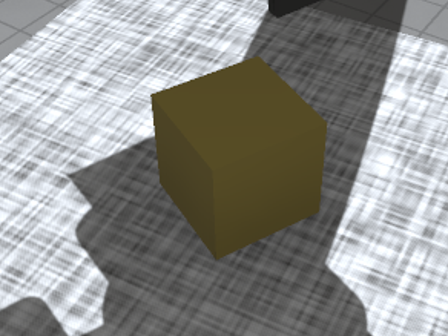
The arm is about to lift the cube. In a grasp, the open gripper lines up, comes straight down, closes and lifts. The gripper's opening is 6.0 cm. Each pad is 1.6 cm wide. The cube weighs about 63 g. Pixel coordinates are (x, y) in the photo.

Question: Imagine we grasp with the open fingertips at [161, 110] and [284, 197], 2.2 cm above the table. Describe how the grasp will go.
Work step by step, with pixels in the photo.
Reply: Way in: clear.
The fingers overlap it by 1.9 cm from their tips.
Width at the pads: 4.5 cm
Once gripped, the pads press on it about 5° from head-on.
Weight: about 63 g
Center of mass: [237, 155], 0.4 cm horizontally from the middle of where it's gripped
The pads can hold that.
Answer: It's held firmly, and lifts cleanly.
